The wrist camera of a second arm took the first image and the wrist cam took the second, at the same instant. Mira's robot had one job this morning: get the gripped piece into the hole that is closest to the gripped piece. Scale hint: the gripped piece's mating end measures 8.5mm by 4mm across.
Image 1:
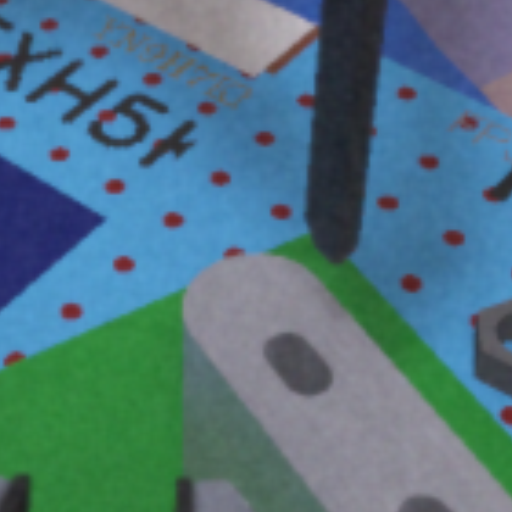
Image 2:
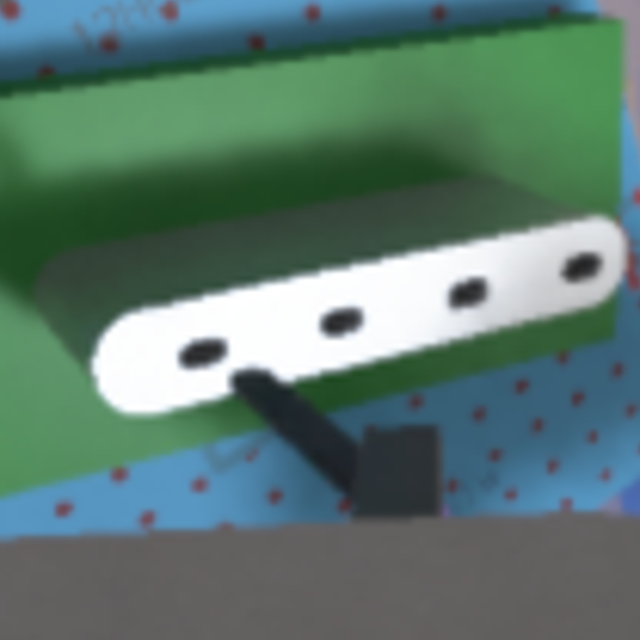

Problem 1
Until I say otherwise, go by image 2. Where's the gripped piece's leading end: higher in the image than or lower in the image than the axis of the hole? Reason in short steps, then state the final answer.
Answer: Leading end at (242, 372), hole at (203, 353)
Gap along the axis ≈ 20.0 mm
Pushed straight in, it lands at (202, 337)
Its miss has a component of 16.0 px up in the image
Scale that way ≈ 4.89 px/mm
Offset = 16.0 / 4.89 = 3.3 mm
Final answer: Higher
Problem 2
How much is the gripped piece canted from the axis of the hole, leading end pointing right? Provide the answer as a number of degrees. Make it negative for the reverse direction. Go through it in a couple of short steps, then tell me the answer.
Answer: Leading end at (242, 372)
30 mm back along its center line: (313, 435)
If it were straight, that would be at (313, 435)
The difference has a component of 0.0 px left
At about 5.86 px/mm, that's 0.0 / 5.86 = 0.0 mm
Its back end leans asin(0.0 / 30) = 0° that way
Final answer: 0
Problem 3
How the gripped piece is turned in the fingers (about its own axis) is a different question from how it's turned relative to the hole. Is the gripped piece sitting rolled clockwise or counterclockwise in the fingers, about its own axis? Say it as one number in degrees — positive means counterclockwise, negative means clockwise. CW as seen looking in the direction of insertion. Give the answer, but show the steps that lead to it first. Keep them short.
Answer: Across its leading end, its midline runs from (228, 375) to (255, 368)
Square in the fingers, that would run from (228, 375) to (255, 368)
So it's rolled about 0°
Final answer: 0
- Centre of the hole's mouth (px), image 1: (298, 363)
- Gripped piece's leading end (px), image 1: (329, 250)
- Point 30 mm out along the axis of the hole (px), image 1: (311, 202)
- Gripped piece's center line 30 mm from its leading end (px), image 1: (348, 62)
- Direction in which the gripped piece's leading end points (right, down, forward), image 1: [0.02, 0.72, 0.70]
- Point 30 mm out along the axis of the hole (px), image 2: (264, 409)
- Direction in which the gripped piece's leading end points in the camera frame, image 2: [-0.49, -0.33, 0.81]
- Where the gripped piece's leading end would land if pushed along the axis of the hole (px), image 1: (319, 354)
